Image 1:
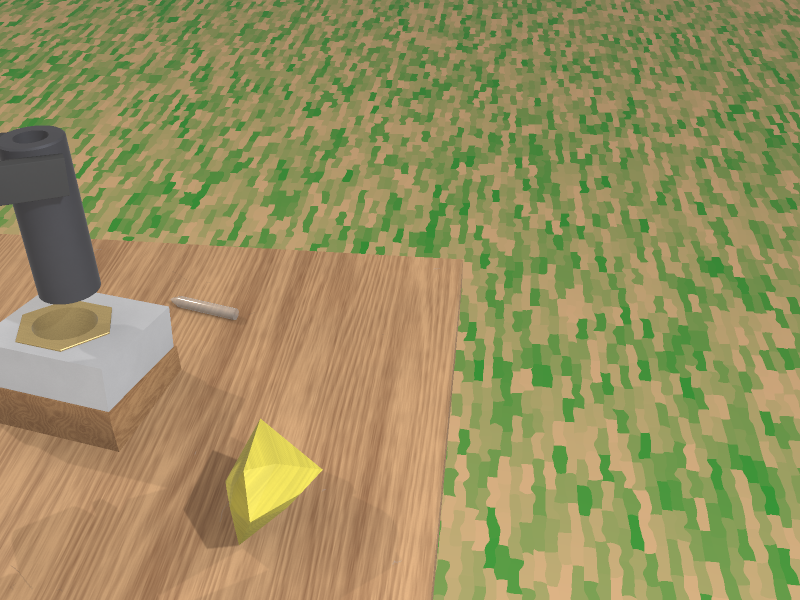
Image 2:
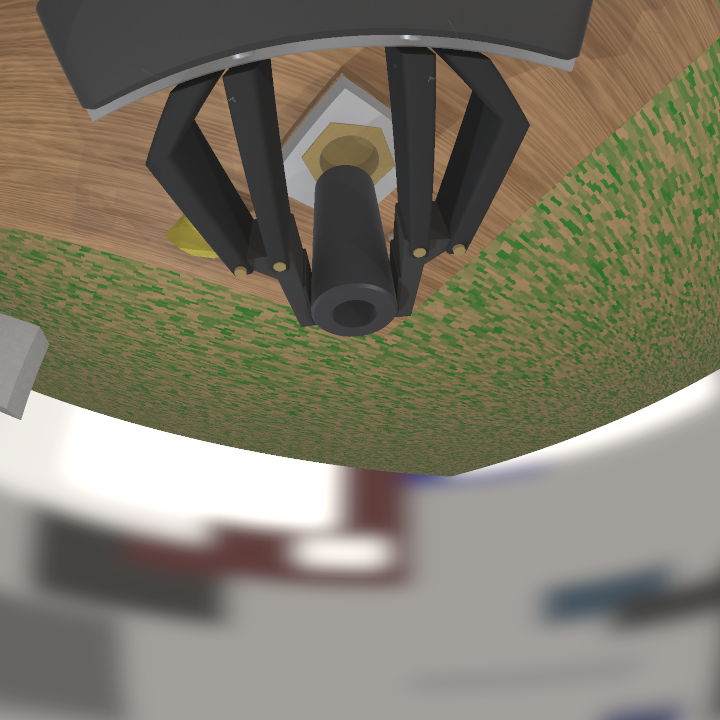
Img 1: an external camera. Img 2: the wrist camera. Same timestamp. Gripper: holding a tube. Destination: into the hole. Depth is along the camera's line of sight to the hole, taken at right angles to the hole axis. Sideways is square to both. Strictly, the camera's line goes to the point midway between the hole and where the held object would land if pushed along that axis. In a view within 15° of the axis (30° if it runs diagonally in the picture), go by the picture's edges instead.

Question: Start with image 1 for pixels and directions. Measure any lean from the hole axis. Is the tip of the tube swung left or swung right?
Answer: It's swung right.

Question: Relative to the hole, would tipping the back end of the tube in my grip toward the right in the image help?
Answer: Yes

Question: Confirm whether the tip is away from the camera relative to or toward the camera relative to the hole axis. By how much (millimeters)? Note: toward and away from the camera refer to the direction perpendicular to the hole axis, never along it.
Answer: toward, 5 mm

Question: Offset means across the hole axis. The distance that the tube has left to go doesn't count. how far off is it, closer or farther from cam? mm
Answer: closer, 5 mm
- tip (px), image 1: (69, 288)
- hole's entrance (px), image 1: (65, 323)
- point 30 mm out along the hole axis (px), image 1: (57, 282)
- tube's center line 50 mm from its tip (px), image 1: (51, 216)
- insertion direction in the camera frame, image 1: [-0.03, 0.87, 0.50]
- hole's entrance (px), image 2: (349, 160)
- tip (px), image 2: (344, 190)
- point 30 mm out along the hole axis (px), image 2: (352, 184)
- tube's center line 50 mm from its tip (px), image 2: (348, 238)
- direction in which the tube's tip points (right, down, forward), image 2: [-0.06, -0.87, 0.48]
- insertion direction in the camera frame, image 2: [-0.08, -0.90, 0.42]
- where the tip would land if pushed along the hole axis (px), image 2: (342, 168)
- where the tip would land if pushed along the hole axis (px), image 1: (76, 325)

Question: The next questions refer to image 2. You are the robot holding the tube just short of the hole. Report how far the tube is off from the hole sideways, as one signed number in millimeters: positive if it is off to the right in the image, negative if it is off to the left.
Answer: -6 mm

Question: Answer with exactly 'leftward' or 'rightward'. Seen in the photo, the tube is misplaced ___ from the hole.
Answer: leftward
